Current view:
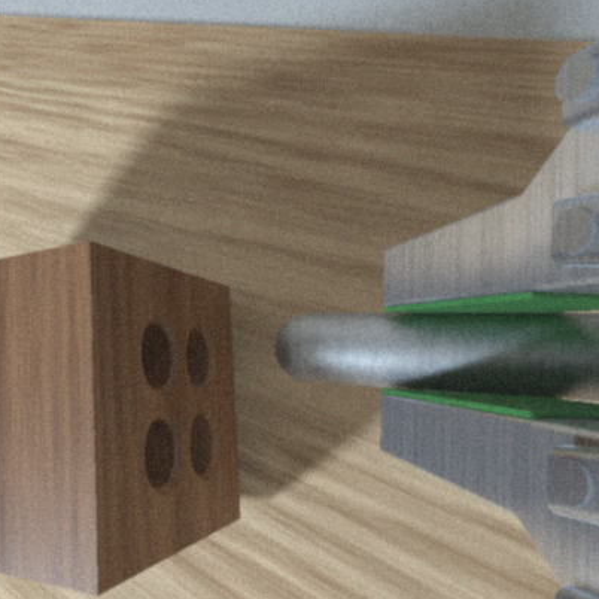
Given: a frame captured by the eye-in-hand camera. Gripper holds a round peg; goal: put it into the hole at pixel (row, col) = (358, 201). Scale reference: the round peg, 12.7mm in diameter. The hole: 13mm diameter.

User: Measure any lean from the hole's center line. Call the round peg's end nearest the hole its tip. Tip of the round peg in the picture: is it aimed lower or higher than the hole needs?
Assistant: higher

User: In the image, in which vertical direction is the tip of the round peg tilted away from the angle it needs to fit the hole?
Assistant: Up

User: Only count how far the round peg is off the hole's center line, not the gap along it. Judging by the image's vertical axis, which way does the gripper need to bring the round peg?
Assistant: Down

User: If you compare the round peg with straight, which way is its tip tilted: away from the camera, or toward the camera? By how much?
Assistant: Toward the camera, 2 degrees

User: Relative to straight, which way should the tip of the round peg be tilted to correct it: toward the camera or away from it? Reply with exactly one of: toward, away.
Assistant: away

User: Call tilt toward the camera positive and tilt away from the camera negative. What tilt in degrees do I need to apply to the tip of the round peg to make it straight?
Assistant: -2°

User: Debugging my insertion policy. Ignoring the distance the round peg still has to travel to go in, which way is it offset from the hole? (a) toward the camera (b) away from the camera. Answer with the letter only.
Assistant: a

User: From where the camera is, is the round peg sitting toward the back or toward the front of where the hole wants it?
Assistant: front
